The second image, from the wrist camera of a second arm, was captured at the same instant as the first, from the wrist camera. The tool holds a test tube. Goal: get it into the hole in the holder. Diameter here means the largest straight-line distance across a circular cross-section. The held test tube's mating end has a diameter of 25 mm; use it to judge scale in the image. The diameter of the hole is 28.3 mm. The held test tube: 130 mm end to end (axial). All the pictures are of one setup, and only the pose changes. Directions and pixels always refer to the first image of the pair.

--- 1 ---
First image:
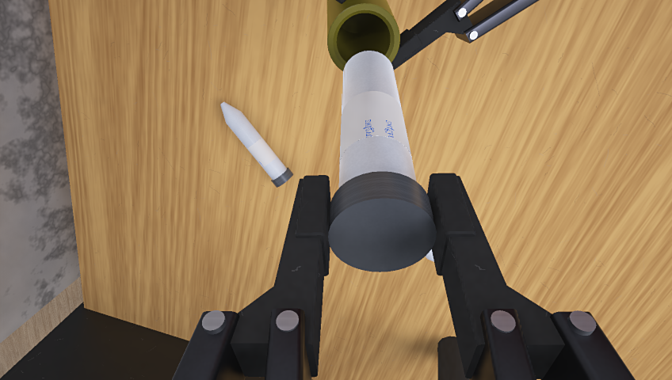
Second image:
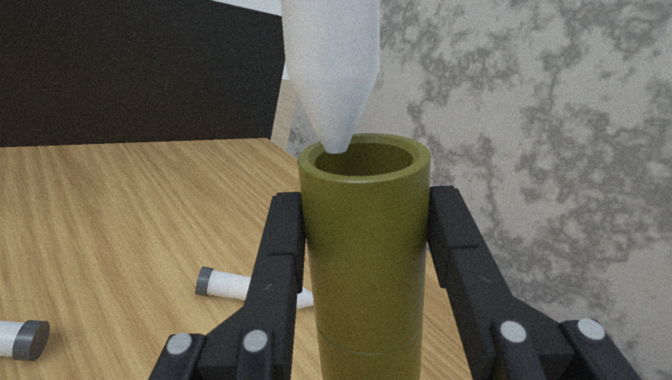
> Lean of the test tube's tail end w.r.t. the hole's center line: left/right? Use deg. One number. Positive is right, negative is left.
-3
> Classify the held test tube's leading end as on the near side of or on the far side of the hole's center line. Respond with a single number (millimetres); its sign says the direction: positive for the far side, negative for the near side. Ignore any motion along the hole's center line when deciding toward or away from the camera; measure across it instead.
8
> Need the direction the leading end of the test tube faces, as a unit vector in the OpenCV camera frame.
[0.03, -0.65, 0.76]

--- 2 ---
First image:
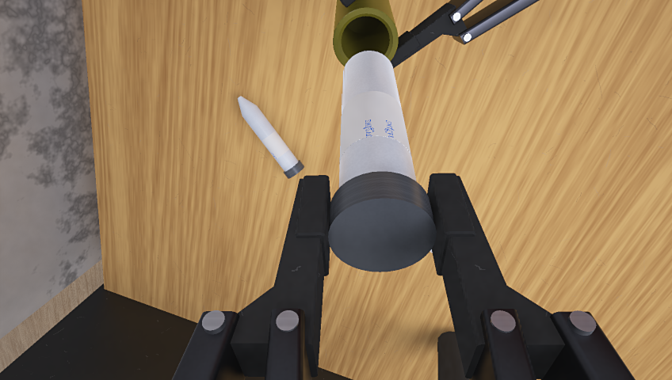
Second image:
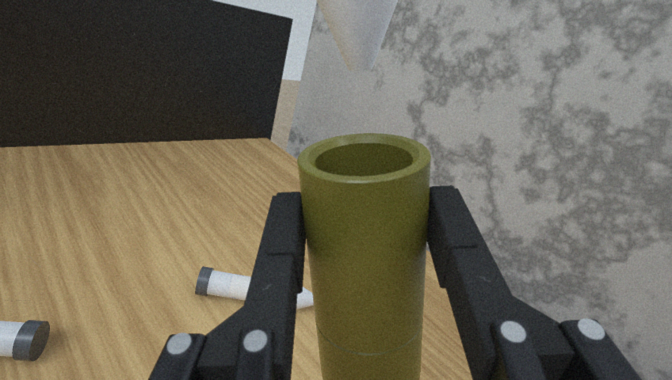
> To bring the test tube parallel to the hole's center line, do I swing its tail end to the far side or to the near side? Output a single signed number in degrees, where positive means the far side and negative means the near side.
0
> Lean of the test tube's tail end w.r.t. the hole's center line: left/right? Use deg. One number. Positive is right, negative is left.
0
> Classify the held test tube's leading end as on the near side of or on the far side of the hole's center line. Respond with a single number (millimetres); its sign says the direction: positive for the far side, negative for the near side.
0
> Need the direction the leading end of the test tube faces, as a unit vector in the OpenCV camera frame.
[0.03, -0.65, 0.76]
